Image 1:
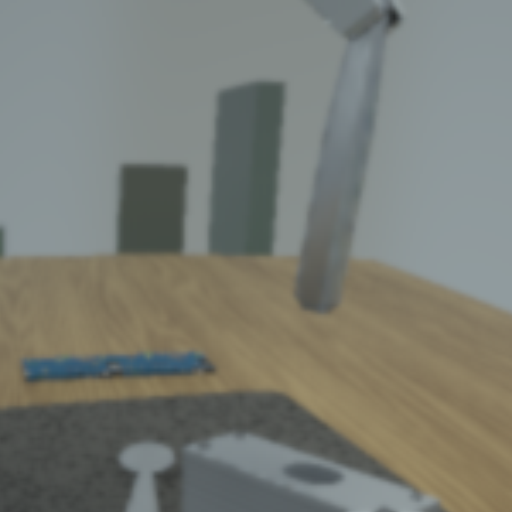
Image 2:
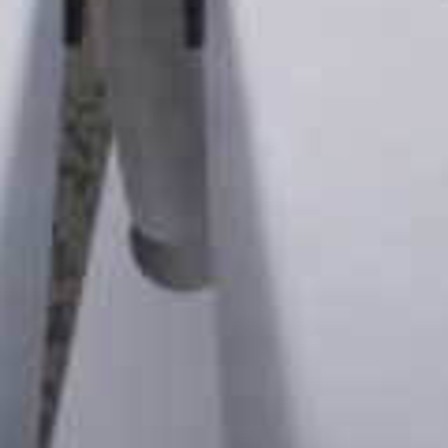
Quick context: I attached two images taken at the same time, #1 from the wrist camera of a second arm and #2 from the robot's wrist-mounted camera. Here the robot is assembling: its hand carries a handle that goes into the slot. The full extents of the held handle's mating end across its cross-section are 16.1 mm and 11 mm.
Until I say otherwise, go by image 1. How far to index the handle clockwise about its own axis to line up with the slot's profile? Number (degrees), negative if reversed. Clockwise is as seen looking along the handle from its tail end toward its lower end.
11

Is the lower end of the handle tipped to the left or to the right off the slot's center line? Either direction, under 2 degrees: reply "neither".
Left

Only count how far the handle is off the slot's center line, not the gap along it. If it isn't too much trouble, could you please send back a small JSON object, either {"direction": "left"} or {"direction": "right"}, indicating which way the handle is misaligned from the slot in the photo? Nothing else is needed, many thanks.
{"direction": "left"}

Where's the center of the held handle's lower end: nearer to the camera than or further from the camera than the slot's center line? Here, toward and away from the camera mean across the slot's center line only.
Further
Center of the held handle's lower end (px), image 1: [314, 310]
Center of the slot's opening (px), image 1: [313, 473]
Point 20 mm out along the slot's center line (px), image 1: [316, 415]
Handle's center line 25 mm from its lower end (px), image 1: [328, 234]
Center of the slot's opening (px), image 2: [187, 220]
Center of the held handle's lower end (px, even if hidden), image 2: [171, 188]
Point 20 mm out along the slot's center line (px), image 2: [190, 195]
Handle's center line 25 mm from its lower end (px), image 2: [163, 127]
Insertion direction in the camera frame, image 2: [0.00, 0.41, 0.91]
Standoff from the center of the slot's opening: 53.6 mm
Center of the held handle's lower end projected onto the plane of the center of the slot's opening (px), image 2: [164, 256]
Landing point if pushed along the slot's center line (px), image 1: [304, 466]

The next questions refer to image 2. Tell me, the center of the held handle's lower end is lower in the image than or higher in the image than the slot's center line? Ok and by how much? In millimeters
Lower, 5.4 mm
